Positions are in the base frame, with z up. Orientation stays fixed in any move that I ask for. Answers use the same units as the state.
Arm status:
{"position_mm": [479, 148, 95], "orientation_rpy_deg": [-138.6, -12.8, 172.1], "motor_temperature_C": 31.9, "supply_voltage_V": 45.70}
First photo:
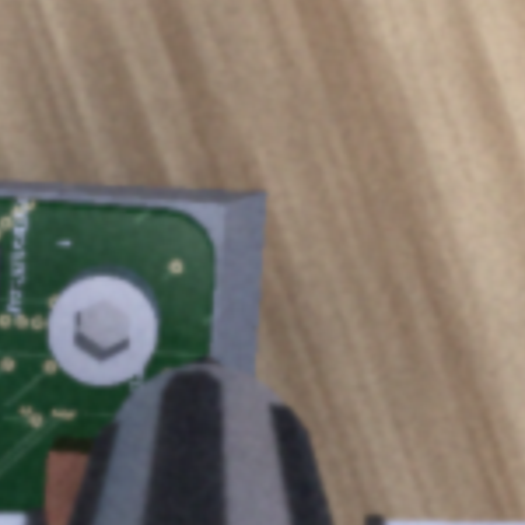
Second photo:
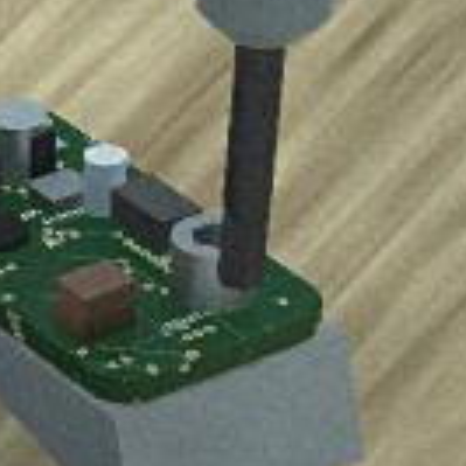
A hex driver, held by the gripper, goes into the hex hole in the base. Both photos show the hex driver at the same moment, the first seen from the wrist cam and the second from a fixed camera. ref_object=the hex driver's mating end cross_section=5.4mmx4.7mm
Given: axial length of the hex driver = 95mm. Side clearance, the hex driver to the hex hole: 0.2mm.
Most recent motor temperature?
31.9 C
